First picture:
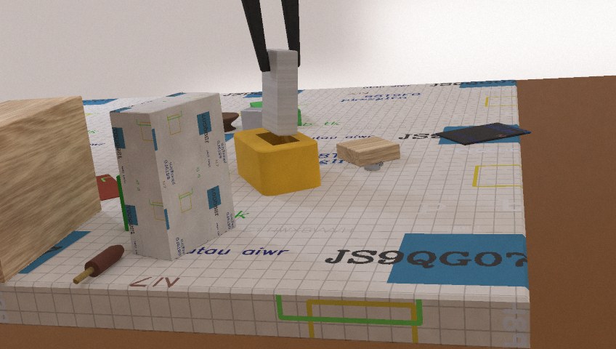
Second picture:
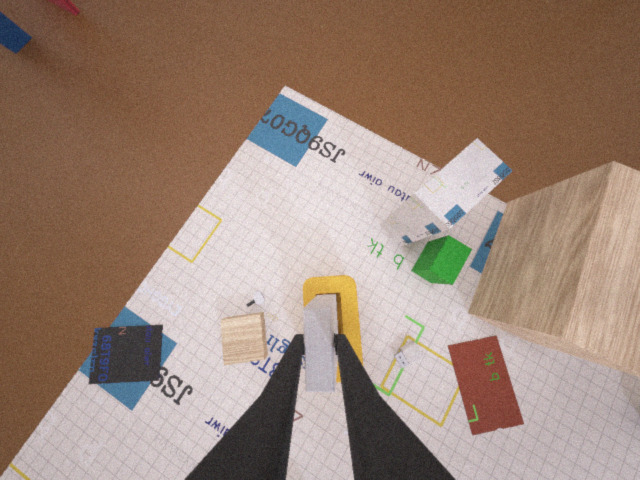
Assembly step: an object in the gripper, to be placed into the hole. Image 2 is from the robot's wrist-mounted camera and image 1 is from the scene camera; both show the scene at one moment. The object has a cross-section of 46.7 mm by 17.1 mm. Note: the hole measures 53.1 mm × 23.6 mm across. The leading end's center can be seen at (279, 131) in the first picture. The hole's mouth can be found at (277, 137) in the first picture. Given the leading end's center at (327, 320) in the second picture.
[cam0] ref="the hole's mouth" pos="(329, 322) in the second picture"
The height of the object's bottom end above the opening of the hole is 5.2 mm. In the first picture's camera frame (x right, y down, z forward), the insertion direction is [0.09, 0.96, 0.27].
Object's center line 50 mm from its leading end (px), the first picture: (279, 72)
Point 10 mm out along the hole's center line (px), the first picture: (275, 126)
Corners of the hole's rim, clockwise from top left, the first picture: (255, 134), (280, 130), (300, 141), (273, 145)
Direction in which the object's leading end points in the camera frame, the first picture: [-0.01, 0.98, 0.21]
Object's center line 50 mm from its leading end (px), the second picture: (321, 339)
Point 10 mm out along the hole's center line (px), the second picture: (330, 325)
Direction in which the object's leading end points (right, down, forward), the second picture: [0.12, 0.13, 0.98]
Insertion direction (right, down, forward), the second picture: [0.01, 0.16, 0.99]
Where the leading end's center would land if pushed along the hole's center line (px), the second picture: (327, 319)
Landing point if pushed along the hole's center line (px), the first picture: (280, 137)
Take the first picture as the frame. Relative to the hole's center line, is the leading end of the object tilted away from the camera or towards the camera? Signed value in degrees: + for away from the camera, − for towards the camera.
-3
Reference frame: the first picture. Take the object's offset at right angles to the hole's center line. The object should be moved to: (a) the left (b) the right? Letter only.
a
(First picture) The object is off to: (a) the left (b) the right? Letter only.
b
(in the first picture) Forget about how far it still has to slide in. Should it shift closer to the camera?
No
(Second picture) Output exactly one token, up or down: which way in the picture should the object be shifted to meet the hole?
down
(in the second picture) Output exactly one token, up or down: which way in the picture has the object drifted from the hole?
up
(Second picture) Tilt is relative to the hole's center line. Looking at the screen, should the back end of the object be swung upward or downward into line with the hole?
upward
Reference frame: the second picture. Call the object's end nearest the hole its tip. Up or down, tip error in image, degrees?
Up 2°
